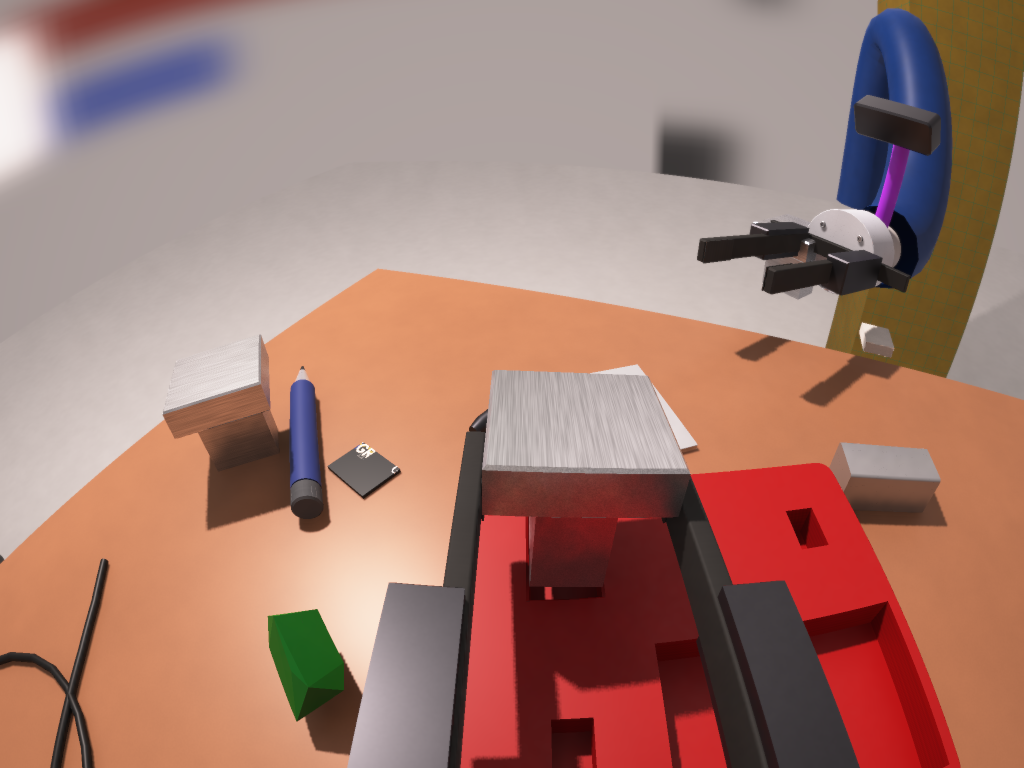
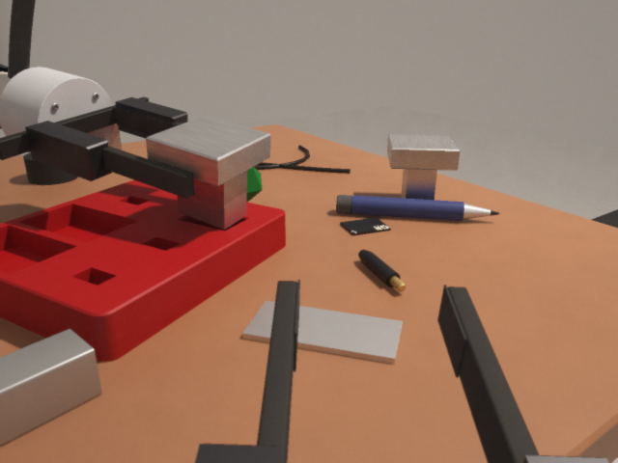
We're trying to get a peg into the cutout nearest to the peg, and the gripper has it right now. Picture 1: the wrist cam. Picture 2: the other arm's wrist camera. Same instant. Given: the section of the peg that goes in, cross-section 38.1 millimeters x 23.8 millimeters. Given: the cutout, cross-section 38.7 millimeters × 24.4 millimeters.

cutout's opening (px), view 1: [563, 551]
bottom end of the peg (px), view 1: [563, 545]
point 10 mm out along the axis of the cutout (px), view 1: [563, 534]
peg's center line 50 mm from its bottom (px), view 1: [578, 426]
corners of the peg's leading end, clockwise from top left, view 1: [528, 508], [591, 509], [602, 586], [529, 586]
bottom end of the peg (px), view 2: [212, 213]
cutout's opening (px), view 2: [212, 218]
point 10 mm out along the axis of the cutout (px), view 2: [211, 204]
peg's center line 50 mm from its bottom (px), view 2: [210, 142]
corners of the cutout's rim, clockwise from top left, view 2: [178, 219], [202, 208], [247, 218], [224, 230]
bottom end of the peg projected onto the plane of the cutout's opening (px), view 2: [212, 218]
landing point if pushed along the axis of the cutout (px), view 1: [563, 551]

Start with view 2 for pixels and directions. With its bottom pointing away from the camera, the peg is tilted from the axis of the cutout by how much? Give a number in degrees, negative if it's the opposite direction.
9

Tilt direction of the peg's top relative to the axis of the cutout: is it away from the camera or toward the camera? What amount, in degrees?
toward, 9°

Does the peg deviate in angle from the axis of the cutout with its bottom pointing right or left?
left

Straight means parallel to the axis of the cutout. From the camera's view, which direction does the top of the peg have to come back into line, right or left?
Left

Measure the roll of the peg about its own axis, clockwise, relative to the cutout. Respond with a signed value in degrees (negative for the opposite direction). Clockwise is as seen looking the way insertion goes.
0

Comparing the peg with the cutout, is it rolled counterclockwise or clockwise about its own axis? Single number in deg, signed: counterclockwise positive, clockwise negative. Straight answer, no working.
0

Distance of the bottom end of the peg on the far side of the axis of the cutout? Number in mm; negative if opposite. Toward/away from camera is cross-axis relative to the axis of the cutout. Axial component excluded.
0.0

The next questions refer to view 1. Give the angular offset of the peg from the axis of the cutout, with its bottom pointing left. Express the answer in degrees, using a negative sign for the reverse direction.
5
